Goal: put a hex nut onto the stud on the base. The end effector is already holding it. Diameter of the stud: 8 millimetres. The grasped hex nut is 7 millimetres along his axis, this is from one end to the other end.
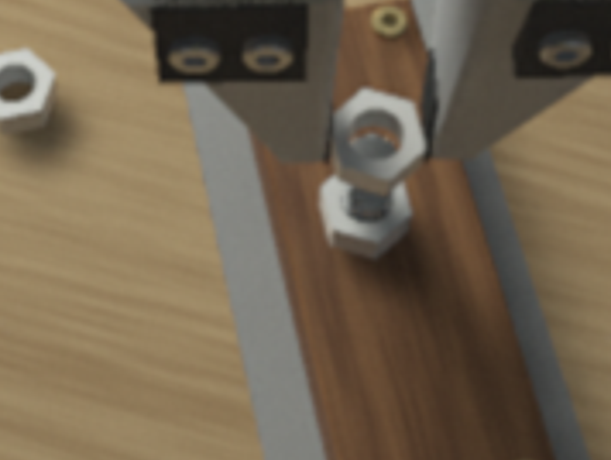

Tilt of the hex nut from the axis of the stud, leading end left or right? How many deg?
0.2° right
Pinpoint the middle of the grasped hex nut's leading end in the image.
(374, 151)
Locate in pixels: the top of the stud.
(373, 156)
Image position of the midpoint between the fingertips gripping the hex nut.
(375, 135)
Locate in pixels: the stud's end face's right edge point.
(398, 160)
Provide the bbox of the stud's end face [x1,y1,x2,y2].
[347, 133, 398, 179]
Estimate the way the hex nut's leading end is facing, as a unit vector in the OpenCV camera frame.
[0.02, 0.48, 0.88]
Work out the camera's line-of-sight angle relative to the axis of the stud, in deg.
27.0
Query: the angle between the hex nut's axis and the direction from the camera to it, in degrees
22.4
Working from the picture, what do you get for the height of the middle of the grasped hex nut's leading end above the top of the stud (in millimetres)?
1.6
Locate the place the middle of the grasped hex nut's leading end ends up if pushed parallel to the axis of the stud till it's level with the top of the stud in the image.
(373, 156)
